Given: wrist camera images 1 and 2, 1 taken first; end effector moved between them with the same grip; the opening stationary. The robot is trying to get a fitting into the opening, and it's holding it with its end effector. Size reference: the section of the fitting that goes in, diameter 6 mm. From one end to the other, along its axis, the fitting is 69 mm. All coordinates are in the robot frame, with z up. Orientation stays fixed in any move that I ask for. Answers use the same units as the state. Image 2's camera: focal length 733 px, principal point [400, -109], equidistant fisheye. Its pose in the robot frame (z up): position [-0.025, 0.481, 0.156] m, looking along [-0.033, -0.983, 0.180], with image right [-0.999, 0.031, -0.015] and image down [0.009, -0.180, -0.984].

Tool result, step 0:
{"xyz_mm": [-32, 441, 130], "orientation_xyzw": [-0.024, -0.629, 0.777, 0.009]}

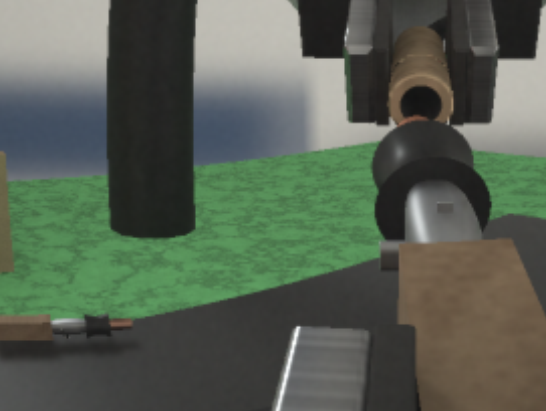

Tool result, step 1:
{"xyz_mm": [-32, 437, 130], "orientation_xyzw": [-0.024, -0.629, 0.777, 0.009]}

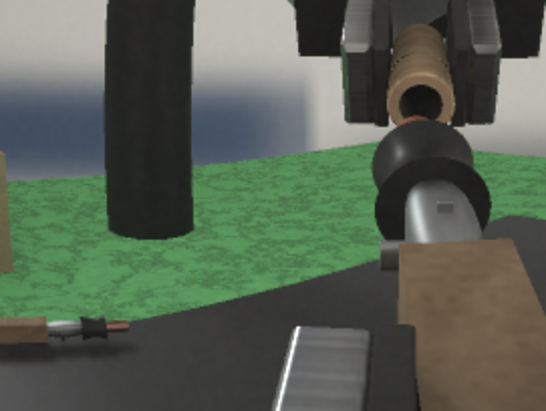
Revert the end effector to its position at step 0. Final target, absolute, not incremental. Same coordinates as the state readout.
[-32, 441, 130]

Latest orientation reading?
[-0.024, -0.629, 0.777, 0.009]

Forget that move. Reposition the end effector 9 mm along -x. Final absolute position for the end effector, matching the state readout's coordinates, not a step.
[-41, 437, 130]
